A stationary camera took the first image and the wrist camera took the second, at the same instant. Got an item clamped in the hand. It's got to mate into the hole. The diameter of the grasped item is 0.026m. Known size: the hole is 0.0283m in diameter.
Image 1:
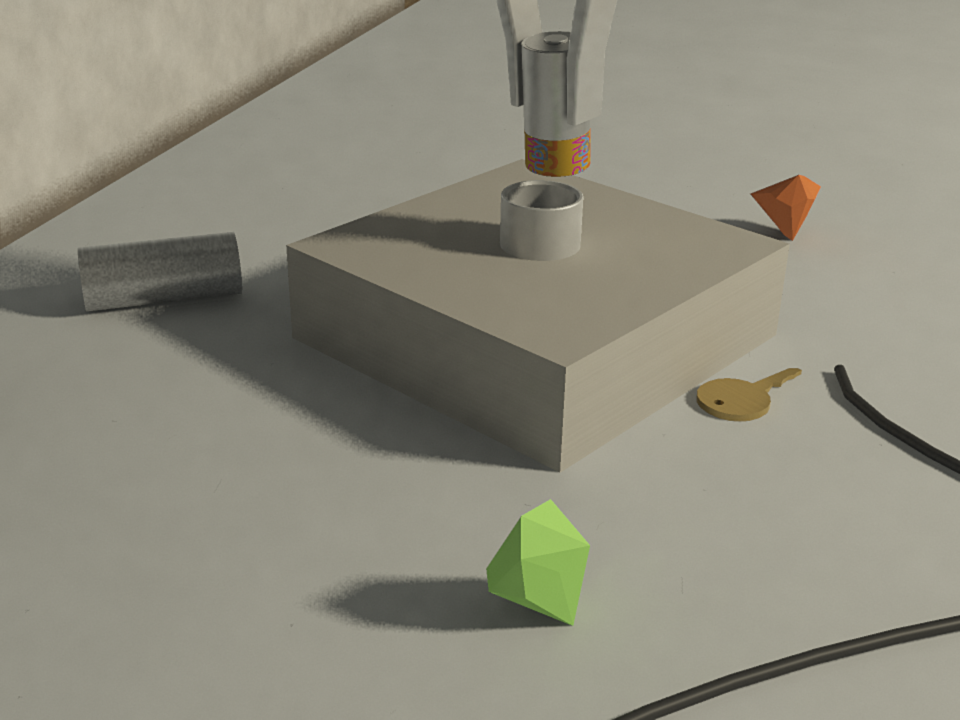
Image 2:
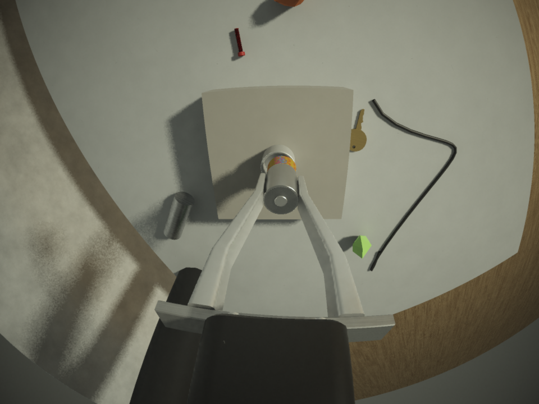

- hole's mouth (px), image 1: (542, 194)
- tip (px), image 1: (557, 164)
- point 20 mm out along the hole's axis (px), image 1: (544, 146)
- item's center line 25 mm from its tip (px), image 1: (556, 104)
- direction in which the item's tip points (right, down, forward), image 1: [0.05, 0.84, 0.54]
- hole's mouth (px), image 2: (278, 167)
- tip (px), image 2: (281, 168)
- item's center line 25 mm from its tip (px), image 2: (281, 183)
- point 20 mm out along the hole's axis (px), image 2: (277, 176)
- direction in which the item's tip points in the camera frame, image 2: [0.06, -0.58, 0.82]
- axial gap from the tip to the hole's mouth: 12.6 mm
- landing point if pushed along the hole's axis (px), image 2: (282, 163)
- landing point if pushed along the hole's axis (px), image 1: (556, 194)

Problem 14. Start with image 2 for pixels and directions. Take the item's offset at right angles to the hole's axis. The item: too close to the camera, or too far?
Too close

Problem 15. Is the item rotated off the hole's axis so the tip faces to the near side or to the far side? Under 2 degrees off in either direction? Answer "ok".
near side

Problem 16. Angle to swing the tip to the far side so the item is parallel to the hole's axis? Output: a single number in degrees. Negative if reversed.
5
